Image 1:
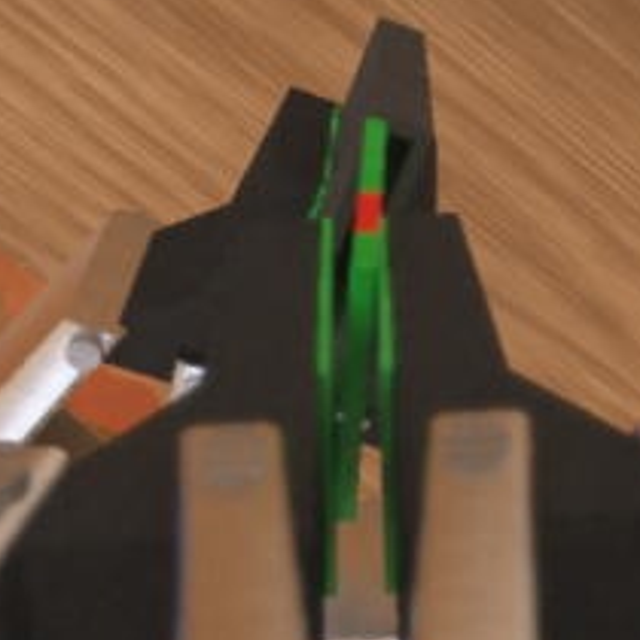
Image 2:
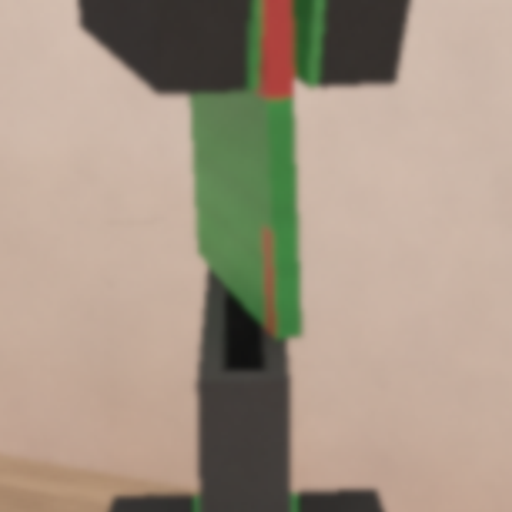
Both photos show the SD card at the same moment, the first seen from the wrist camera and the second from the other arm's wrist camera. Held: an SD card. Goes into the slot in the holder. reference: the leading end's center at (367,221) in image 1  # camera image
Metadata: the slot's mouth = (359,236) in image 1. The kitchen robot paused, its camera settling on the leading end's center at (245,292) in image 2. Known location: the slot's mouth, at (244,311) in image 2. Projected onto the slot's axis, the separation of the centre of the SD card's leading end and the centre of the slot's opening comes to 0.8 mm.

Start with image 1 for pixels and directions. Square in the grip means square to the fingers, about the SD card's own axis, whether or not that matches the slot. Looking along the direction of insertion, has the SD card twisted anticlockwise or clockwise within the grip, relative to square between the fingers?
clockwise
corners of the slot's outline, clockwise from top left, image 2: (226,265), (261,264), (265,370), (221,371)
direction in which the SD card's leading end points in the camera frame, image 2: [0.03, 0.98, 0.20]
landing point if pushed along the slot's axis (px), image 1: (368,217)
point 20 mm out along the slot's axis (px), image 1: (355,339)
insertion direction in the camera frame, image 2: [0.00, 0.98, 0.21]
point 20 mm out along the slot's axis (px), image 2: (241,70)
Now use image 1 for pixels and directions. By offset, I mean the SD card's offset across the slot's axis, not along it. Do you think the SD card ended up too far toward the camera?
Yes
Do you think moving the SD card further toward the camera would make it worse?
Yes
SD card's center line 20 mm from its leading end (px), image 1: (359,319)
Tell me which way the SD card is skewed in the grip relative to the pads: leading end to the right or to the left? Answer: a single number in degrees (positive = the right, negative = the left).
3
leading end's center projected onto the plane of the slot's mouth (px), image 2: (245,302)
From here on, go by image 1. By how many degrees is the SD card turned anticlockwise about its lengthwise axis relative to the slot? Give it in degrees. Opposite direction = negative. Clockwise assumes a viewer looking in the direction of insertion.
16
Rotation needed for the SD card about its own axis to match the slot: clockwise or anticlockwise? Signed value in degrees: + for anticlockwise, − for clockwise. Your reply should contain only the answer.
-16
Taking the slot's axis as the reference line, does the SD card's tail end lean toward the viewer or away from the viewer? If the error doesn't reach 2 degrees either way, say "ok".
ok
